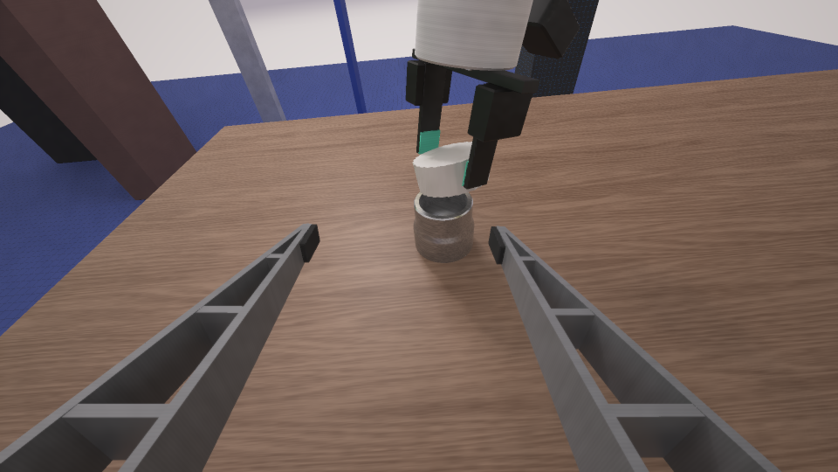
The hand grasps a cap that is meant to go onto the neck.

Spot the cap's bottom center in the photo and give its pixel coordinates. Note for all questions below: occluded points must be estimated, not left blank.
(453, 182)
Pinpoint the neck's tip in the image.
(443, 200)
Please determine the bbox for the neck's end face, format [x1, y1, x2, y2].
[414, 184, 471, 218]
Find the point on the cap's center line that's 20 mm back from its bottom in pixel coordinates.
(449, 157)
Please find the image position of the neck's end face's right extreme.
(471, 199)
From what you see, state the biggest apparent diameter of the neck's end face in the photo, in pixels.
57 px
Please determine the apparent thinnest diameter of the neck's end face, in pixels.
35 px
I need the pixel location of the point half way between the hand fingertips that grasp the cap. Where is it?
(448, 166)
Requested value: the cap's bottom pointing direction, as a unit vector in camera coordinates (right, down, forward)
[0.24, 0.84, 0.49]
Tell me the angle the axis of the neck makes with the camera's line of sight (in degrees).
53°
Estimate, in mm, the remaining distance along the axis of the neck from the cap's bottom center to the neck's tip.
17.1 mm
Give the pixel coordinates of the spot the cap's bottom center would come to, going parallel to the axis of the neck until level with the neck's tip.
(453, 199)
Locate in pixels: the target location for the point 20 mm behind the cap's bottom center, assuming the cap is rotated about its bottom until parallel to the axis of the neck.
(454, 159)
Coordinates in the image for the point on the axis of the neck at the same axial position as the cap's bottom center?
(442, 182)
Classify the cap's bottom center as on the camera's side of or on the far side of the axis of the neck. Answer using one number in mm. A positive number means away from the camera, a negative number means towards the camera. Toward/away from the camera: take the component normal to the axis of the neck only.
0.7
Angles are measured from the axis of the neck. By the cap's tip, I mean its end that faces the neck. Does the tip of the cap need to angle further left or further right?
Further left
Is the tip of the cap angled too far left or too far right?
Too far right
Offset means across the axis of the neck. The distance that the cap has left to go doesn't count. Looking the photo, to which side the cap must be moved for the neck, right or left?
Left
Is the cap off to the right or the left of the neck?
It's off to the right.
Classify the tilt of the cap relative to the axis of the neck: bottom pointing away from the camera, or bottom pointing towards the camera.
Towards
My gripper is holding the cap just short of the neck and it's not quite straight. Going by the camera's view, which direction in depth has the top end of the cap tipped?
Away from the camera
